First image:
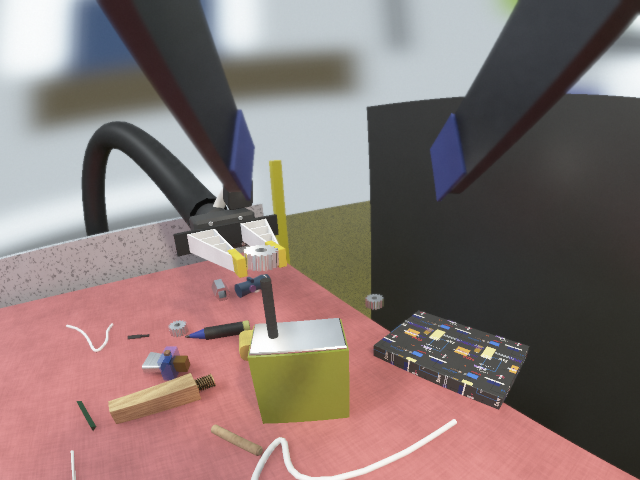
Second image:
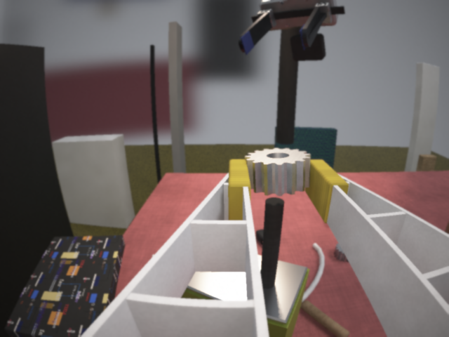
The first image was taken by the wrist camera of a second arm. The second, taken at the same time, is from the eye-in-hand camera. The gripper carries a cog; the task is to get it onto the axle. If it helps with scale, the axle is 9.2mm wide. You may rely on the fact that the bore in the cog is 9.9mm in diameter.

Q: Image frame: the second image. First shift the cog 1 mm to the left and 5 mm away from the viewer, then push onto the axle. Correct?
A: Not yet. Swing the cog's back end 4° to the right, pivoting on its bottom. Then make that move, and push it straight on.
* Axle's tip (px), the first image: (265, 279)
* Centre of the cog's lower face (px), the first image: (261, 264)
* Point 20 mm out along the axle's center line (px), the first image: (262, 256)
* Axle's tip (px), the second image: (274, 201)
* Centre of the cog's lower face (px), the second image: (278, 183)
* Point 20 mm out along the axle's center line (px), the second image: (277, 161)
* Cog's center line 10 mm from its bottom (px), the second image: (277, 161)
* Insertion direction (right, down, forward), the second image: [0.00, 0.95, 0.30]
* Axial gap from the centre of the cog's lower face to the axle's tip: 11 mm
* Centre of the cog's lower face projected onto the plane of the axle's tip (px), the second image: (276, 206)
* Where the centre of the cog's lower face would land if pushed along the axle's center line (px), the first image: (263, 277)
